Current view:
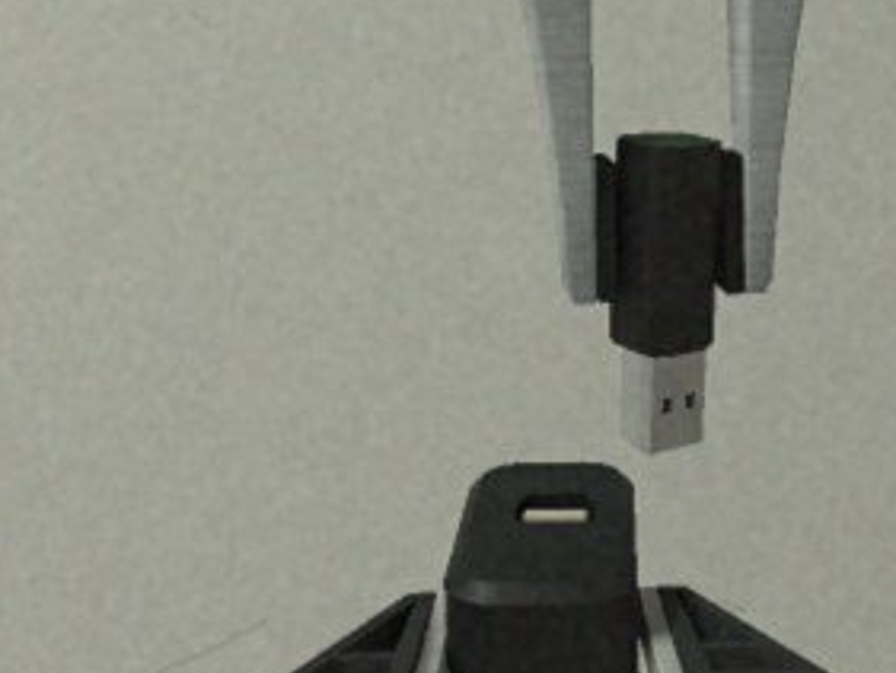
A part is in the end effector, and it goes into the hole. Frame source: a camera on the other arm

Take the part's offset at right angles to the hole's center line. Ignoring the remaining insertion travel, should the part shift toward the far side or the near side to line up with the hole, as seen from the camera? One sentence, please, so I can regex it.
It should shift toward the near side.

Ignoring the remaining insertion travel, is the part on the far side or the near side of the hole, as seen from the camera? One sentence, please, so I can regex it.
It is on the far side.

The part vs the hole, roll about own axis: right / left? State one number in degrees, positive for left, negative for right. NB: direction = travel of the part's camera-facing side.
-37

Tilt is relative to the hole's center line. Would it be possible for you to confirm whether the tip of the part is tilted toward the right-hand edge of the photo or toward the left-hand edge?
It is tilted toward the left-hand edge.

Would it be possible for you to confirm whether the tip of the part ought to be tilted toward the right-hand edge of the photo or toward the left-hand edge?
It ought to be tilted toward the right-hand edge.

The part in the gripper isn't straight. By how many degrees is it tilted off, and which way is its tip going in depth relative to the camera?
2°, tip away from the camera

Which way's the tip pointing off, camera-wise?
Away from the camera.

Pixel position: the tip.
[656, 440]

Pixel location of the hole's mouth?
[555, 507]

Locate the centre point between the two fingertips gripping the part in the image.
[667, 295]

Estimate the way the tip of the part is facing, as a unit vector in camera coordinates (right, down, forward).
[-0.03, 0.99, 0.15]

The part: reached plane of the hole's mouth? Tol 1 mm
Yes

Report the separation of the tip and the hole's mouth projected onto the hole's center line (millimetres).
0.5 mm

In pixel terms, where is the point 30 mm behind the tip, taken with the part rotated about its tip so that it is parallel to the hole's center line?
[651, 191]

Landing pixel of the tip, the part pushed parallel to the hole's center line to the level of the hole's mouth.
[656, 444]
